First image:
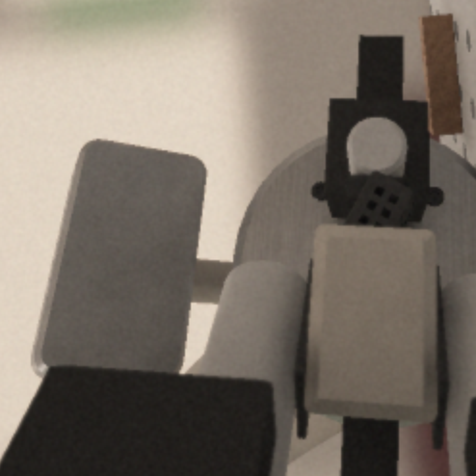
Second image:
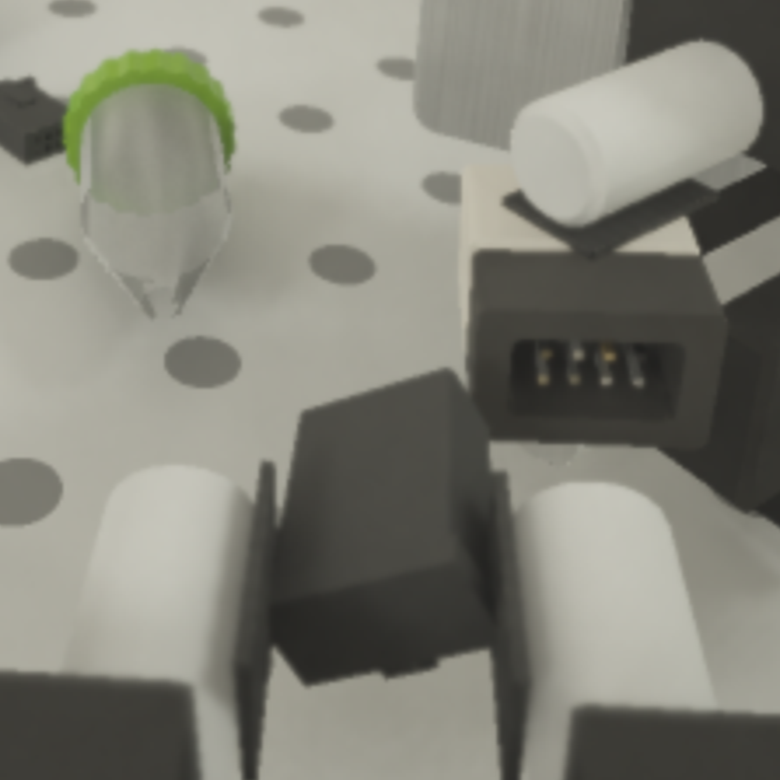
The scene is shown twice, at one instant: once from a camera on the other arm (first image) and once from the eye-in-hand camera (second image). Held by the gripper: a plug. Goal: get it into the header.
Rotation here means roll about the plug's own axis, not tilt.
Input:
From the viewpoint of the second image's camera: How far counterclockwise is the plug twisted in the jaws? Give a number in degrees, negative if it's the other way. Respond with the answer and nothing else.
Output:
27
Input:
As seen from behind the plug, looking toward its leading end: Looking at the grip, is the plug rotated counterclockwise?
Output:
Yes
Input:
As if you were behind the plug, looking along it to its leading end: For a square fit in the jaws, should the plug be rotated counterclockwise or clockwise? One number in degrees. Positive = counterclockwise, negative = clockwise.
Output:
-27
